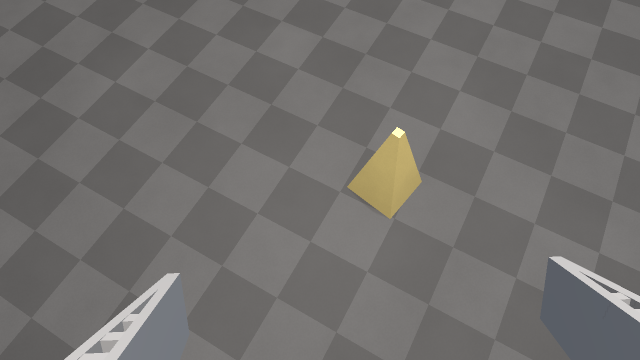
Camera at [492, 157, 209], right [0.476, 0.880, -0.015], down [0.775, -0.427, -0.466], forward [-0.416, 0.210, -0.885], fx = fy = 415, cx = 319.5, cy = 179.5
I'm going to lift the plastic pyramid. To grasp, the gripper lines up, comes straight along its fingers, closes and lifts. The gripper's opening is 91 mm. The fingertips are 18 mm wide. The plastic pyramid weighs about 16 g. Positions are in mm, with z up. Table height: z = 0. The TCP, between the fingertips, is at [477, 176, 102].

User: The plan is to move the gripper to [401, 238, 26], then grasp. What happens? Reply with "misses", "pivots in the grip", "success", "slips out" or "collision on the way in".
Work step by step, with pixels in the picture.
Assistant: Open fingertips: [292, 144] and [466, 137]
Their height above the table: 26 mm
Way in: clear.
The fingers overlap it by 28 mm from their tips.
Width at the pads: 23 mm
Once gripped, the pads press on it about 25° from head-on.
Weight: about 16 g
Center of mass: [387, 171]
The pads can hold that.
Answer: success
